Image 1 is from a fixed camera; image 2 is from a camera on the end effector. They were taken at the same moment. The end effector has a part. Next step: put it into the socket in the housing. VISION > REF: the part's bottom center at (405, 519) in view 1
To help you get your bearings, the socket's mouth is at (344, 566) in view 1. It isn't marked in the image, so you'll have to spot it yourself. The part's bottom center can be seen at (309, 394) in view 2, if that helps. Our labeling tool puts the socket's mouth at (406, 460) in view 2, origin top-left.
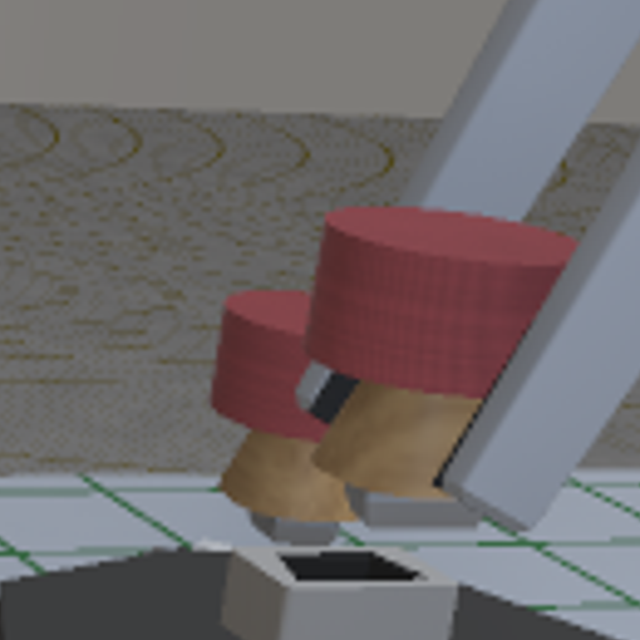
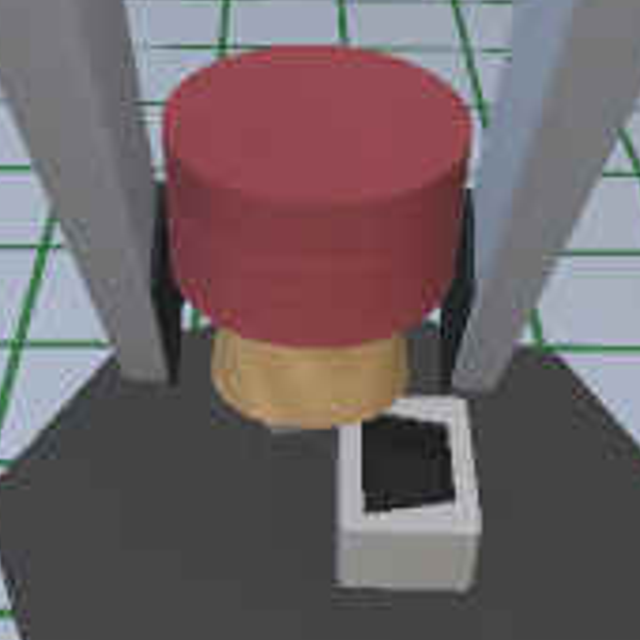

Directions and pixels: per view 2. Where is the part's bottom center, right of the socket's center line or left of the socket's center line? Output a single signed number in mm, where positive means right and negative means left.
-14.5
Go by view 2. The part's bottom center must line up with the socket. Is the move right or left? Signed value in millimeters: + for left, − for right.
-14.5
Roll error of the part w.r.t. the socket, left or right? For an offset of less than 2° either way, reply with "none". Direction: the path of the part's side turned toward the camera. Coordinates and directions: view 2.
none
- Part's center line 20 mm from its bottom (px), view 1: (430, 384)
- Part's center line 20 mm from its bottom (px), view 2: (312, 273)
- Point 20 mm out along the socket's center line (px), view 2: (418, 350)
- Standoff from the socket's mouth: 11.7 mm
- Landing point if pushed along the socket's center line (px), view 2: (307, 456)
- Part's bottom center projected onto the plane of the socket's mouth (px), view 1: (391, 597)
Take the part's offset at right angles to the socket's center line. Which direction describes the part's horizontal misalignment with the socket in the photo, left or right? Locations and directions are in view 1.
Right
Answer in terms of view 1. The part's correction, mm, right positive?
-7.5 mm
